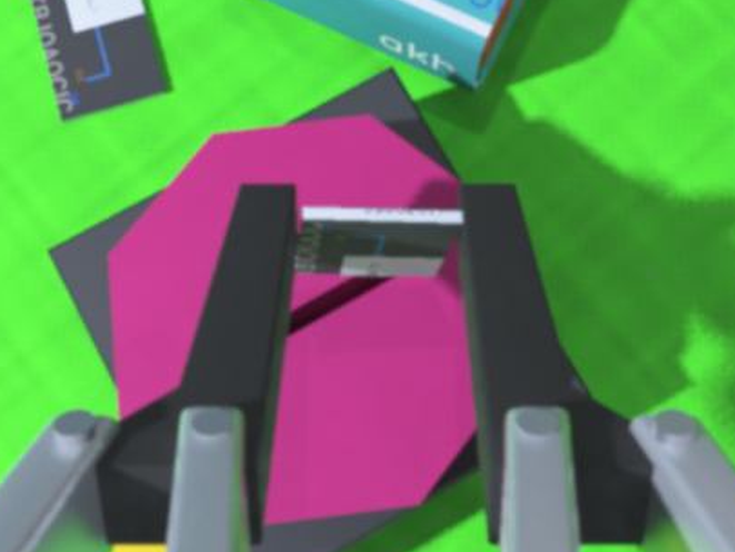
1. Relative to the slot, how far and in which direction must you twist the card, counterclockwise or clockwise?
Twist it 30° counterclockwise.
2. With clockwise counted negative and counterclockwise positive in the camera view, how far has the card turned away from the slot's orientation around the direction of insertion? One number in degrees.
-30°
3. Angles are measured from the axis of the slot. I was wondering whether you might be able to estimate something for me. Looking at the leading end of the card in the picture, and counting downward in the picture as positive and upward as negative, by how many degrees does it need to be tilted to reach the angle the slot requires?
-3°
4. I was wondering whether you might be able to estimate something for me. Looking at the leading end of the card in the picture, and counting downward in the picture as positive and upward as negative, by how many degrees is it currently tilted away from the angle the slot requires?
+3°
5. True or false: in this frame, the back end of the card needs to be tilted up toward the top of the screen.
False
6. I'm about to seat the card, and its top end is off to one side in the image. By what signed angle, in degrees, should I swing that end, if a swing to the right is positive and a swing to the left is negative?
-6°
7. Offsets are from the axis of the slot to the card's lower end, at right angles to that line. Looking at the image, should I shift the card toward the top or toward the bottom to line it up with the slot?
Shift it toward the bottom of the image.
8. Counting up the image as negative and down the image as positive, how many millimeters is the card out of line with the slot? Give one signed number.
-3.7 mm
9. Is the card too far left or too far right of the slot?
right
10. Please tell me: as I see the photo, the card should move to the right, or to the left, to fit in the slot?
To the left
